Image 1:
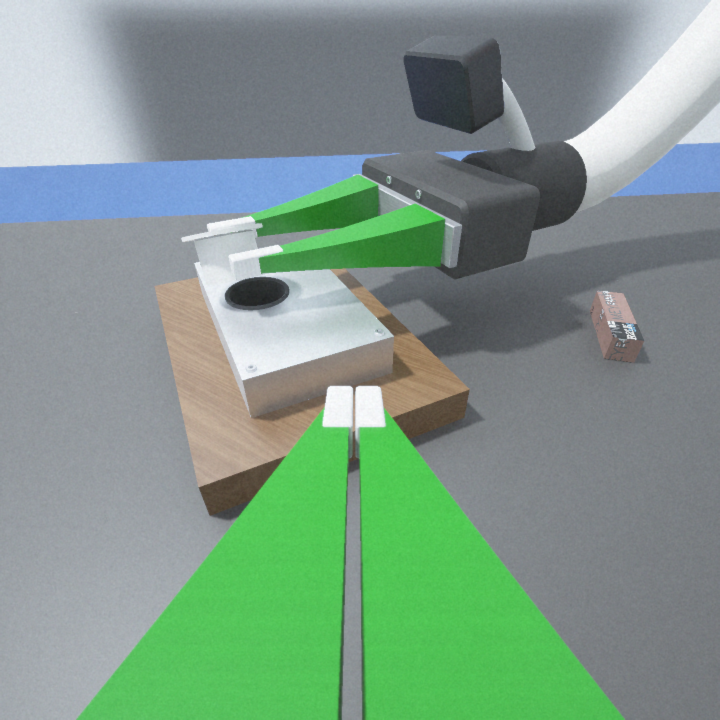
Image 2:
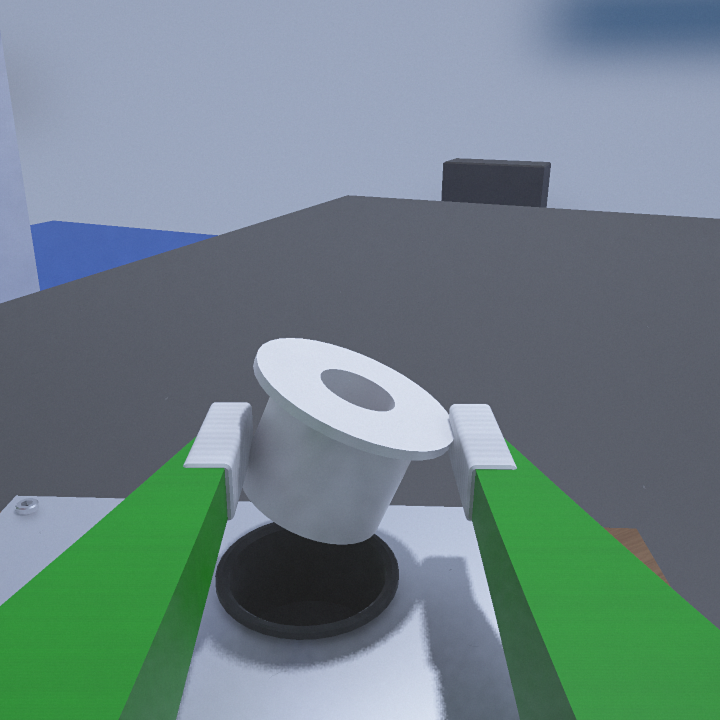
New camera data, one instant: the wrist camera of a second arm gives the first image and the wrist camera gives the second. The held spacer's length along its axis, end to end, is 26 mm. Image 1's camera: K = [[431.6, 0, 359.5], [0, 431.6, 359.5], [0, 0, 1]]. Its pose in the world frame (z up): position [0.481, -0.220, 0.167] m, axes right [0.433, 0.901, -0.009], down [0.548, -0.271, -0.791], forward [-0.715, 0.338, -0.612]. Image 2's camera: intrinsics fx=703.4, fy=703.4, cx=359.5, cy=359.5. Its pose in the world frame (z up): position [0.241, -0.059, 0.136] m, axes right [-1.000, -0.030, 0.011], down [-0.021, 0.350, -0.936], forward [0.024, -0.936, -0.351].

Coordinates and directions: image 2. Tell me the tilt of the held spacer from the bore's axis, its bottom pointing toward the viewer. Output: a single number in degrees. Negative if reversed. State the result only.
-2

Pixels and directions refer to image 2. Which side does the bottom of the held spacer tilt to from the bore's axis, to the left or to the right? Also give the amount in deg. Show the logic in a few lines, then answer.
Bottom at x=311, y=494
20 mm back along its center line: x=346, y=415
If it were straight, that would be at x=309, y=408
The difference has a component of 36.5 px to the right
At about 4.93 px/mm, that's 36.5 / 4.93 = 7.4 mm
Its top leans asin(7.4 / 20) = 22° that way, so its bottom points to the left
So: left, 22°

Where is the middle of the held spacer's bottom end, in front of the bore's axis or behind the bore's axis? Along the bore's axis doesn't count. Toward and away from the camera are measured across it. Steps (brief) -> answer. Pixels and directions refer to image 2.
Image 2: bottom at x=311, y=494, bore at x=307, y=566
Image 1: bottom at x=235, y=278, bore at x=257, y=290
Let g be the gap along the axis, d the offset away from image 2's camera, and s the offset to the right in image 2
s ≈ 0.9 mm
In image 2 it looks 14.7 mm out along the axis: 0.8 g + 0.6 d = 14.7
In image 1 it looks -10.6 mm across the axis (right is positive): -0.96 d - 0.28 s = -10.6
Solving: g = 10.3 mm, d = 10.8 mm
So: behind

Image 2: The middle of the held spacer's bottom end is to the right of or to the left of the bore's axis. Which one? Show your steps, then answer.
Bottom at x=311, y=494, bore at x=307, y=566
Gap along the axis ≈ 10.4 mm
Pushed straight in, it lands at x=311, y=535
Its miss has a component of 4.4 px to the right
Scale that way ≈ 4.76 px/mm
Offset = 4.4 / 4.76 = 0.9 mm
So: right
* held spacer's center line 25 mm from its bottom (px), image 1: x=223, y=232
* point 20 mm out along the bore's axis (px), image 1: x=251, y=258
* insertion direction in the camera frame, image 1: [0.01, 0.79, 0.61]
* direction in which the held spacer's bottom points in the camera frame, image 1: [0.18, 0.94, 0.31]
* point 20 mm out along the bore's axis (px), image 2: x=306, y=480
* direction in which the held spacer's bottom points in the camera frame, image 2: [-0.38, 0.87, 0.32]
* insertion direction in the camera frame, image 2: [-0.01, 0.94, 0.35]
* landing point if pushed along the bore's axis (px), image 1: x=238, y=295

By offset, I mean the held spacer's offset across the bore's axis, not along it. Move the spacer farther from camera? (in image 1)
Yes

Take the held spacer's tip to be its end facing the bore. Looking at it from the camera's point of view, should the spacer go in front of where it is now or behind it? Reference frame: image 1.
behind

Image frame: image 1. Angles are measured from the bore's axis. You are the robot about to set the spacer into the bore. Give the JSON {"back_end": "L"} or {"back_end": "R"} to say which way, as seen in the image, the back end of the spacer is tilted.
{"back_end": "L"}
